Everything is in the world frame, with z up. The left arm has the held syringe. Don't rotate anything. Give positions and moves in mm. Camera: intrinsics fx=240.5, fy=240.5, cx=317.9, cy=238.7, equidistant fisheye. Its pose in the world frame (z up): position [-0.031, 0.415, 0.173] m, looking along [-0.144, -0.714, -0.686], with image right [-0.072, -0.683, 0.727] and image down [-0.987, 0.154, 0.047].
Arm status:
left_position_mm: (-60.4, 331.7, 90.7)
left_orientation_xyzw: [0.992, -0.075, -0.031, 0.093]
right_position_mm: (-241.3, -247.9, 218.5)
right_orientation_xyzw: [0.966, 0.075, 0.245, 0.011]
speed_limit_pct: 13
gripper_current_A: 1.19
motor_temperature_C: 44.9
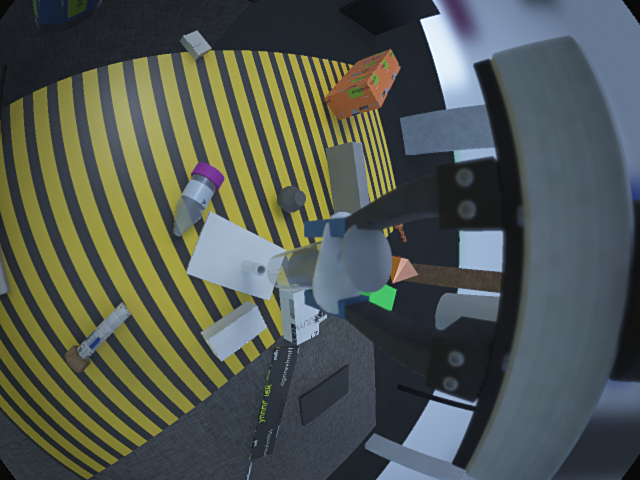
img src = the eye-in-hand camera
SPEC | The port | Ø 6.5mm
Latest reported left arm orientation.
[0.992, -0.075, -0.031, 0.093]
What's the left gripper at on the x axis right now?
-60.4 mm
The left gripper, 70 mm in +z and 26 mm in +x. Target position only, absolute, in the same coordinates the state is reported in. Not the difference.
(-34.4, 331.7, 160.7)
